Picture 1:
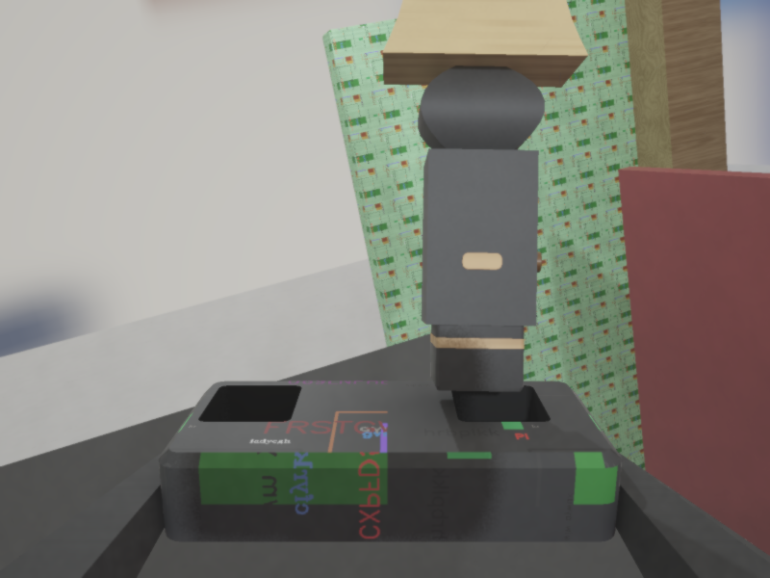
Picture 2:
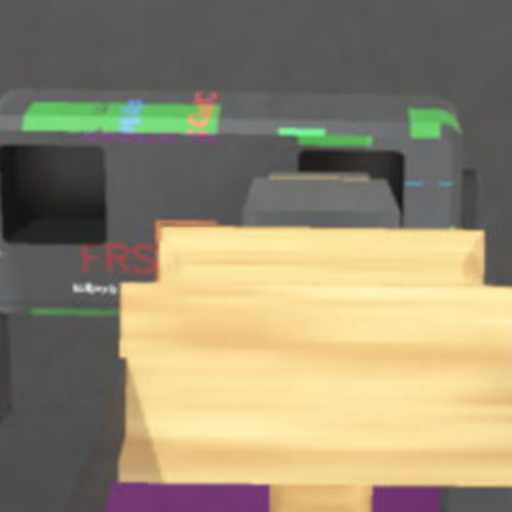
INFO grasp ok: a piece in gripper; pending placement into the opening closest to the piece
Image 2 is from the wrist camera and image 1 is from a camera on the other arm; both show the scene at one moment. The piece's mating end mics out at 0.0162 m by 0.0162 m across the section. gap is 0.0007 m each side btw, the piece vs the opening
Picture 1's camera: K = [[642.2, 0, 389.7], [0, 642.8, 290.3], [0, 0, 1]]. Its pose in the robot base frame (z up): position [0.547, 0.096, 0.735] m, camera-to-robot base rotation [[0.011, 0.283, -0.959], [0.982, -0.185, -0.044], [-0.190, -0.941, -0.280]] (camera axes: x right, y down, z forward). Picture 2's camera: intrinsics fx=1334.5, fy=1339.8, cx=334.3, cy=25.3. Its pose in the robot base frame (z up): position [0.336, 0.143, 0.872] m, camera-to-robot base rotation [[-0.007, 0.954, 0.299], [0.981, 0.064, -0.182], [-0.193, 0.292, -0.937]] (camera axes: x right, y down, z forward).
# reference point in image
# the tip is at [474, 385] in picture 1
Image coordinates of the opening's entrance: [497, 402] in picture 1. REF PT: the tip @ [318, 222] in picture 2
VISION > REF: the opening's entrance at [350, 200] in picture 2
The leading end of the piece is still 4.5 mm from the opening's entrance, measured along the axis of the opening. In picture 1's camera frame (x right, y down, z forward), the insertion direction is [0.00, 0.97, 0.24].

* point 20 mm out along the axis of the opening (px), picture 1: [502, 306]
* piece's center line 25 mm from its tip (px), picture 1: [475, 257]
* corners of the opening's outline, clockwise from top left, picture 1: [449, 385], [532, 385], [552, 421], [458, 421]
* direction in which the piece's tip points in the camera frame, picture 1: [-0.01, 1.00, 0.00]
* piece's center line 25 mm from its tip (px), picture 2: [319, 250]
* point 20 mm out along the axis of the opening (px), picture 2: [351, 251]
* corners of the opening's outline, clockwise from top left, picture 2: [297, 149], [405, 151], [402, 250], [296, 249]
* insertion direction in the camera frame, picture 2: [0.00, -0.26, 0.97]
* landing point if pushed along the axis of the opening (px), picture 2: [319, 211]
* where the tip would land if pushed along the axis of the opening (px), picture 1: [473, 406]
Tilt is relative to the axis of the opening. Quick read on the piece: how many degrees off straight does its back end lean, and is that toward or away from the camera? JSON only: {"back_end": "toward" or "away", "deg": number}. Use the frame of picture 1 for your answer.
{"back_end": "away", "deg": 14}
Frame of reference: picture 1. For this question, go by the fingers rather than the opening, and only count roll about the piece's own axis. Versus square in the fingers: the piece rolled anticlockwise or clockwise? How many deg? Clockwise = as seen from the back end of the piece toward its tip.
0°
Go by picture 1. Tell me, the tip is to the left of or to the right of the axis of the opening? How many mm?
4.8 mm left
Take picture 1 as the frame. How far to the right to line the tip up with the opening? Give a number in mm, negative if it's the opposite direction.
4.8
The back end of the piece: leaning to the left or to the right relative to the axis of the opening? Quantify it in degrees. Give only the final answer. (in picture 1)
1° left
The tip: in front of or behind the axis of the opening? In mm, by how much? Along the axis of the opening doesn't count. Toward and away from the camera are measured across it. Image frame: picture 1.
2.8 mm in front
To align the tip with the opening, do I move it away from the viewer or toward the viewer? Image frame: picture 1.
away
